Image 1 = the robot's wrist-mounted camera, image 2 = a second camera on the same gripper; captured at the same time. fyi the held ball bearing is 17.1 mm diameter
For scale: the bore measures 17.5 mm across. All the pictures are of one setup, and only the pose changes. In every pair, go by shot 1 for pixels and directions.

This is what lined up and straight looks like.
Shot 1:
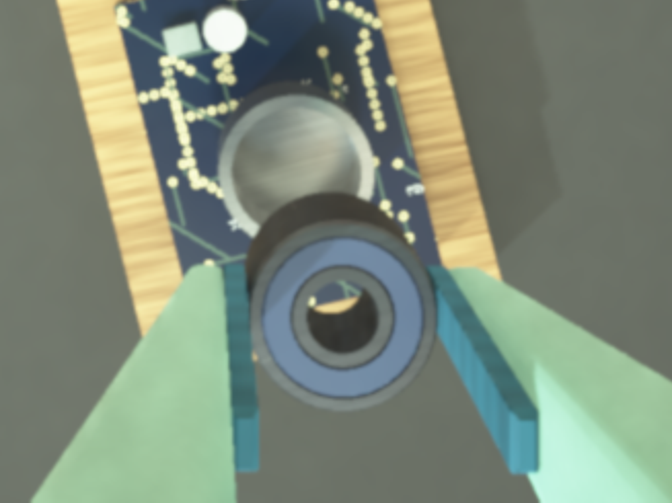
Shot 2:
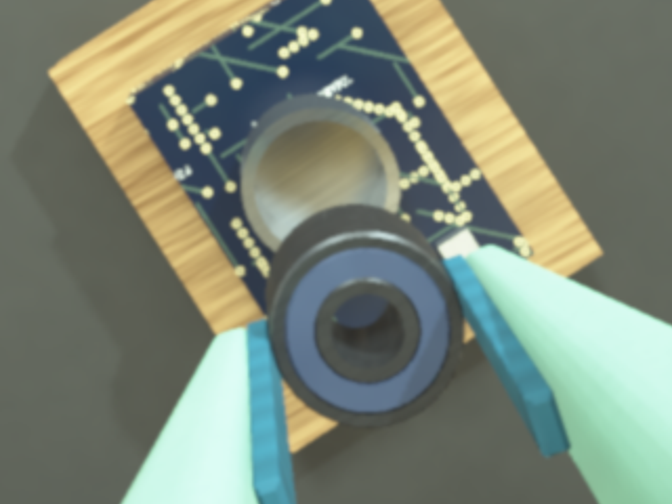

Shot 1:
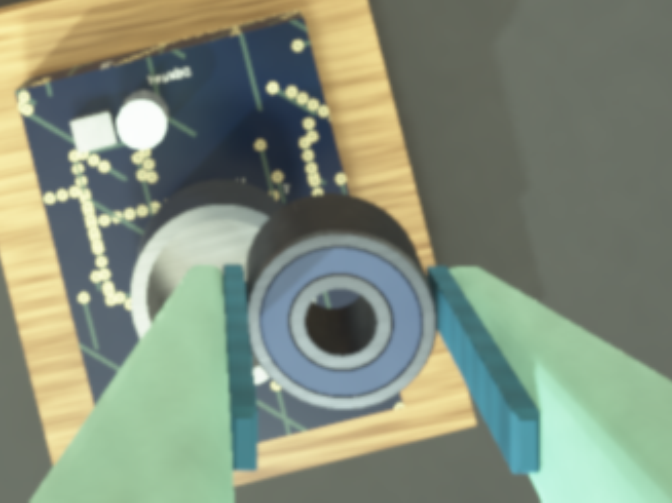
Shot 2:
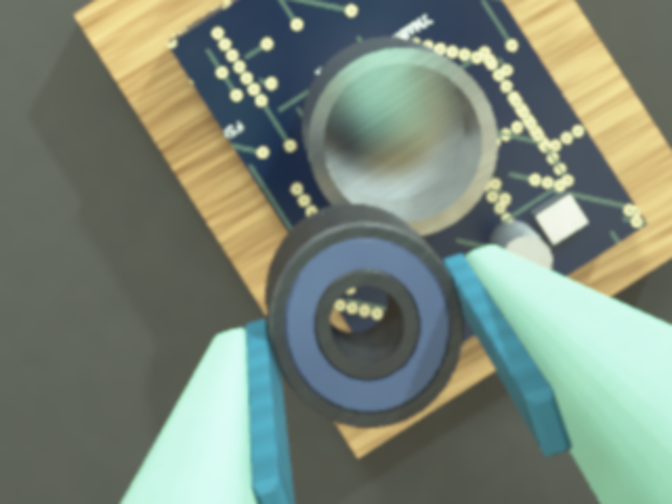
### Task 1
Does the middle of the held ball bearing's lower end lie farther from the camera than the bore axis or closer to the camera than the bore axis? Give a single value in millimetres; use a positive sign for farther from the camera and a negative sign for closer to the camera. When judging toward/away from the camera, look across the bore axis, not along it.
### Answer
-6

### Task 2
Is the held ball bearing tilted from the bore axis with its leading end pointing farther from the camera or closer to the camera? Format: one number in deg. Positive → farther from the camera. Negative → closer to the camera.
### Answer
-6

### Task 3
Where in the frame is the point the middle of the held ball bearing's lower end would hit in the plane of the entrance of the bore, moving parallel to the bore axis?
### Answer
x=315, y=224

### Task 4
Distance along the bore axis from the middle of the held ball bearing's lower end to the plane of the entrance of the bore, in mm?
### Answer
12 mm

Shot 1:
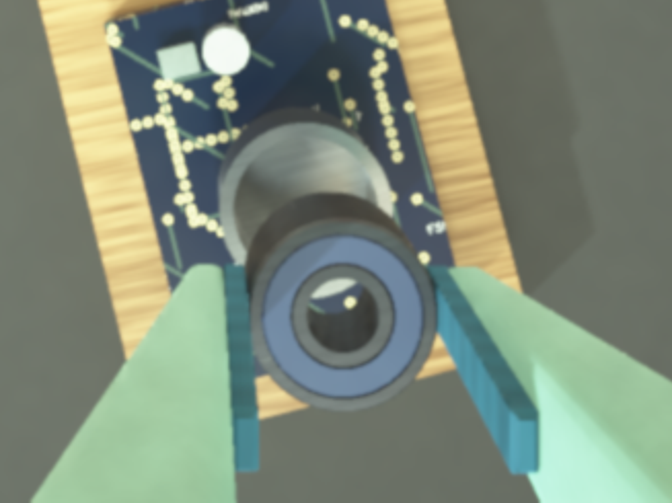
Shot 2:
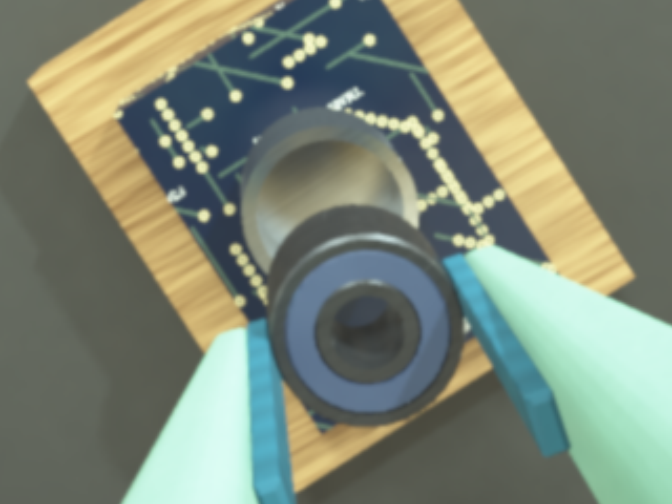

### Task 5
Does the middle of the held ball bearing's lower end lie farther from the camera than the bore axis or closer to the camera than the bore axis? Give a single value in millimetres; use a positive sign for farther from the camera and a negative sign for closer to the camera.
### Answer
0

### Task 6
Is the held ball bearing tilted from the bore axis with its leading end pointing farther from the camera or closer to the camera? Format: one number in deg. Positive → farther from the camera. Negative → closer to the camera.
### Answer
0

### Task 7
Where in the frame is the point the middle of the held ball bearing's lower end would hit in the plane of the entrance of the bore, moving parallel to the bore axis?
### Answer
x=306, y=209

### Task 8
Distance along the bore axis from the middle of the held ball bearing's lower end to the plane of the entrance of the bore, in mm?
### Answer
18 mm
